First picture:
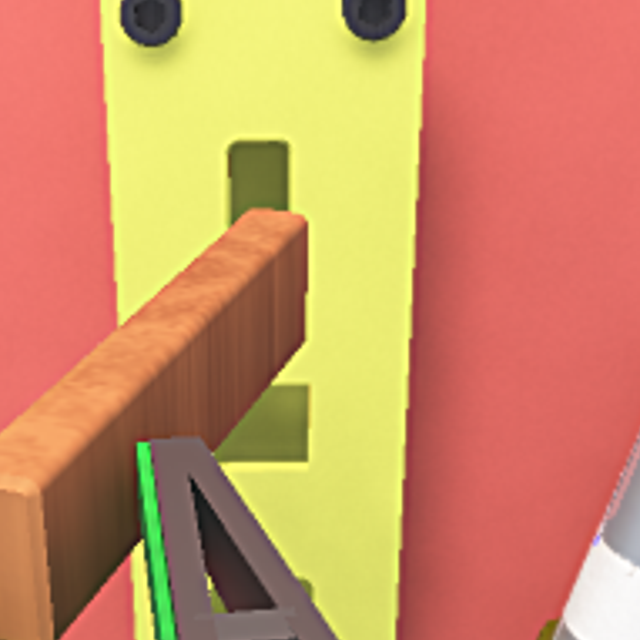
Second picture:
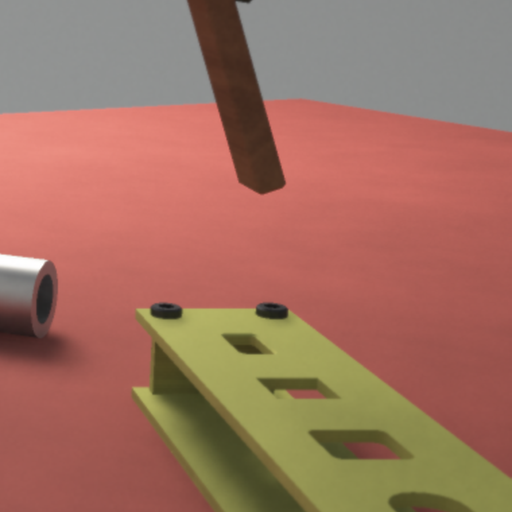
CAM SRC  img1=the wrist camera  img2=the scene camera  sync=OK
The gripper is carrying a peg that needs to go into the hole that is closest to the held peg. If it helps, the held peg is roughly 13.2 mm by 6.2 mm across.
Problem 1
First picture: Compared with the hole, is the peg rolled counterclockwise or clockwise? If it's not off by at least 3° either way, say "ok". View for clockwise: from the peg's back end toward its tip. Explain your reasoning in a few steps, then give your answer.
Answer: Across its tip, its midline runs from [254, 273] to [302, 278]
Matched to the hole, that would run from [254, 273] to [302, 278]
So it's rolled about 0°
Answer: ok

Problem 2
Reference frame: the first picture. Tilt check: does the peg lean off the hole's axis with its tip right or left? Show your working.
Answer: Tip at [278, 276]
50 mm back along its center line: [44, 521]
If it were straight, that would be at [282, 537]
The difference has a component of 241.5 px left
At about 14.81 px/mm, that's 241.5 / 14.81 = 16.3 mm
Its back end leans asin(16.3 / 50) = 19° that way, so its tip points right
Answer: right

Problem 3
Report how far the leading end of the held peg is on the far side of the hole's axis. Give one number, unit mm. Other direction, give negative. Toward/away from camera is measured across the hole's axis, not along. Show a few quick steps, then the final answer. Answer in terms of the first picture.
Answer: The first picture: tip at [278, 276], hole at [259, 203]
The second picture: tip at [262, 185], hole at [248, 343]
Let g be the gap along the axis, d the offset away from the first picture's camera, and s the offset to the right in the first picture
s ≈ 2.0 mm
In the first picture it looks 6.7 mm out along the axis: 0.3 g + 0.96 d - 0.02 s = 6.7
In the second picture it looks 32.7 mm out along the axis: 0.96 g - 0.26 d + 0.09 s = 32.7
Solving: g = 33.0 mm, d = -3.3 mm
Answer: -3.3
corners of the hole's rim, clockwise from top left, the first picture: [228, 143], [290, 142], [289, 261], [229, 262]
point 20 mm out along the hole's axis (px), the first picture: [258, 262]
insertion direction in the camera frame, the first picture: [0.06, -0.50, 0.86]
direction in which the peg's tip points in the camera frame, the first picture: [0.38, -0.48, 0.79]
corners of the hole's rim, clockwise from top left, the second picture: [221, 333], [253, 333], [276, 353], [242, 353]
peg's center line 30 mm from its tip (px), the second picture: [224, 48]
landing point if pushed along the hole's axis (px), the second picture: [252, 339]
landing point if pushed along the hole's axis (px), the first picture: [276, 176]

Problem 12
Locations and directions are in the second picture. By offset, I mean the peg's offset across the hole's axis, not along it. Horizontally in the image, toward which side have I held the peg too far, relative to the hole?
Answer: The right.

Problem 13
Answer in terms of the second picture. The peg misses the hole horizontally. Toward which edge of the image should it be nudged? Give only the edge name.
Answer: left
